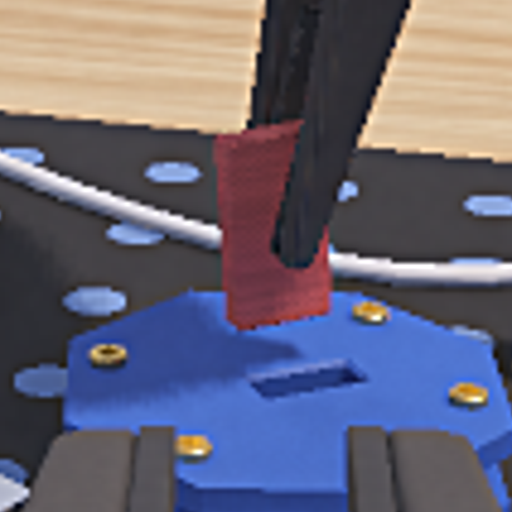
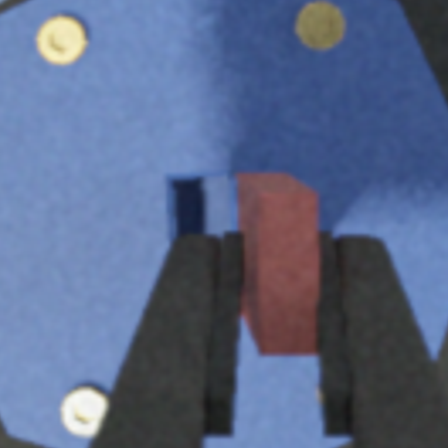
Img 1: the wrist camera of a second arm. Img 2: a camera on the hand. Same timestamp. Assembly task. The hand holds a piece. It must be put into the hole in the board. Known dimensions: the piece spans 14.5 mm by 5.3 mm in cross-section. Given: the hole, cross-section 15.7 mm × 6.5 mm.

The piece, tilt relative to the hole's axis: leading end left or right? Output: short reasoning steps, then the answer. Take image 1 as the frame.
Leading end at x=278, y=317
20 mm back along its center line: x=272, y=187
If it were straight, that would be at x=284, y=189
The difference has a component of 12.7 px left
At about 7.1 px/mm, that's 12.7 / 7.1 = 1.8 mm
Its rear end leans asin(1.8 / 20) = 5° that way, so its leading end points right
Answer: Right

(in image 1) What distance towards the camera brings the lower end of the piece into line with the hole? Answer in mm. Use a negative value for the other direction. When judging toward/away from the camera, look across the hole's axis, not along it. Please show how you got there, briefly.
Leading end at x=278, y=317, hole at x=307, y=378
Gap along the axis ≈ 7.0 mm
Pushed straight in, it lands at x=276, y=361
Its miss has a component of 15.4 px away from the camera
Scale that way ≈ 3.07 px/mm
Offset = 15.4 / 3.07 = 5.0 mm
Answer: 5.0

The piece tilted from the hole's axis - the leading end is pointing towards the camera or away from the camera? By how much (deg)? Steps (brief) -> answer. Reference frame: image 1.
If it were straight, the piece would be seen about 65° from end-on
It's seen about 67° from end-on
Its rear end leans 67 - 65 = 2° away from the camera, so its leading end points towards the camera
Answer: Towards, 2 degrees

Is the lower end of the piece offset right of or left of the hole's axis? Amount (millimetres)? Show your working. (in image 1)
Leading end at x=278, y=317, hole at x=307, y=378
Gap along the axis ≈ 7.0 mm
Pushed straight in, it lands at x=276, y=361
Its miss has a component of 31.5 px left
Scale that way ≈ 6.96 px/mm
Offset = 31.5 / 6.96 = 4.5 mm
Answer: Left, 4.5 mm
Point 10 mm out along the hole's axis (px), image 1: x=310, y=315
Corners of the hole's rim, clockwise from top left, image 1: x=247, y=377, x=345, y=360, x=366, y=379, x=267, y=397
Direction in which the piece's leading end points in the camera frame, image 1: [0.05, 0.95, 0.30]
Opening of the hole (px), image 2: x=203, y=245
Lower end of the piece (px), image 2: x=260, y=238
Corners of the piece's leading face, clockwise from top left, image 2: x=236, y=172, x=284, y=172, x=284, y=303, x=237, y=304
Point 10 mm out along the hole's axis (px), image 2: x=201, y=262
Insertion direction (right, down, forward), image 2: [-0.03, -0.04, 1.00]
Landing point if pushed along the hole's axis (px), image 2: x=259, y=227
